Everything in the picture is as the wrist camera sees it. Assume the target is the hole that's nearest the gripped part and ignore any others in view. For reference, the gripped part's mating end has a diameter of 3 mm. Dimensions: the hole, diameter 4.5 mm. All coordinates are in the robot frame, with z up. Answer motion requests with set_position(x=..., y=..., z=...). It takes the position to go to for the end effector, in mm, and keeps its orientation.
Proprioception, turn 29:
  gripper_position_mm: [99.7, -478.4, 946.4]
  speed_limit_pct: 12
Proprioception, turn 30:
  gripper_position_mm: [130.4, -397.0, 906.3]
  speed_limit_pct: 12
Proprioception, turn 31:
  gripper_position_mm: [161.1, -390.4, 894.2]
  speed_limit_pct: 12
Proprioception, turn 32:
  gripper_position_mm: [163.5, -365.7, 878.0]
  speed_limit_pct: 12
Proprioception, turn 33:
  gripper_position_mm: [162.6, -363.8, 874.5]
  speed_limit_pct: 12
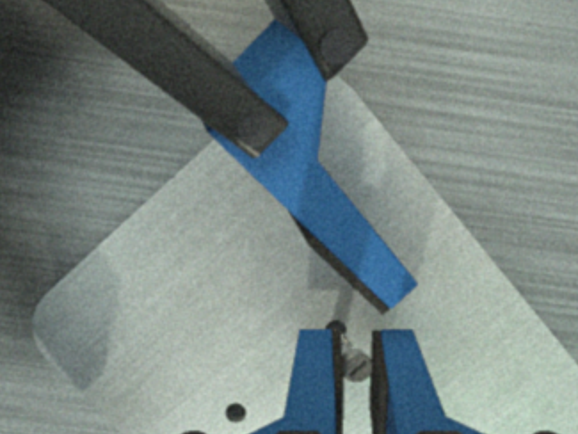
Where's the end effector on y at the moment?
-363.8
